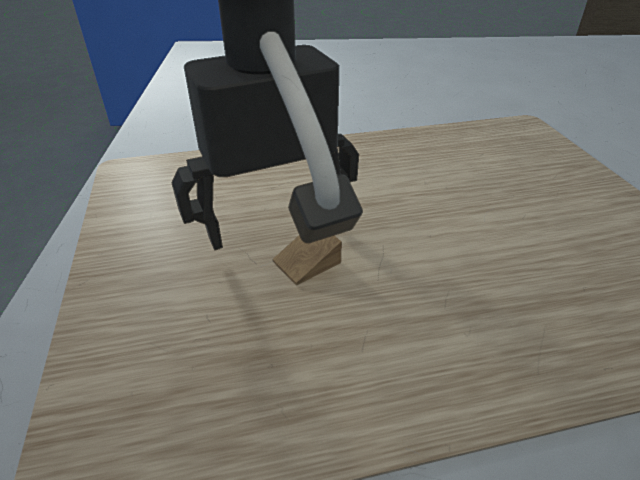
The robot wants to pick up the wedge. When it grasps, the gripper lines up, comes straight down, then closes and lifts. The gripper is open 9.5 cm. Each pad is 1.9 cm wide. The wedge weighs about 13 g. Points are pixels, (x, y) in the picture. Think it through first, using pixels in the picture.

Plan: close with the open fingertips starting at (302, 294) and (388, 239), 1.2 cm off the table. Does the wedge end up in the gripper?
Way in: clear.
Between the pads: nothing. They close 0.6 cm to the side of it.
Answer: No.
